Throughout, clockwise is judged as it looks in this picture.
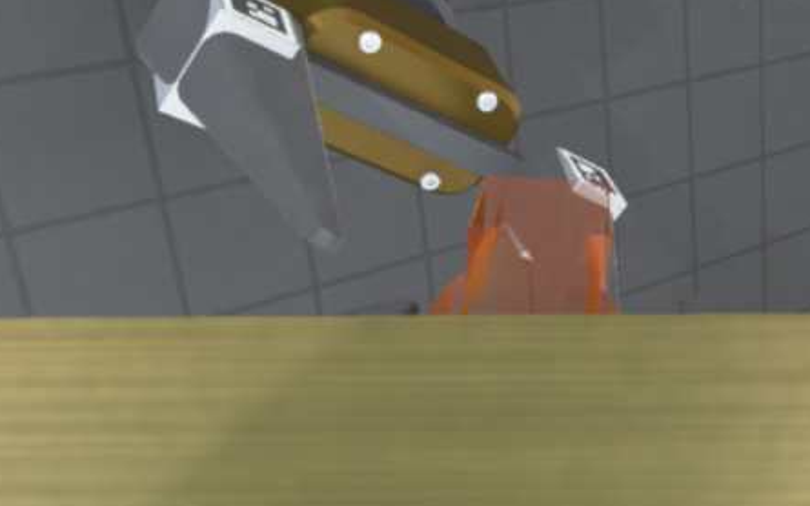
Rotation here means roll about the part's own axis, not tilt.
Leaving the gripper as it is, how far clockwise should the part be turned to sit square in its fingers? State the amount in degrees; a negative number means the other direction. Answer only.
-5.1
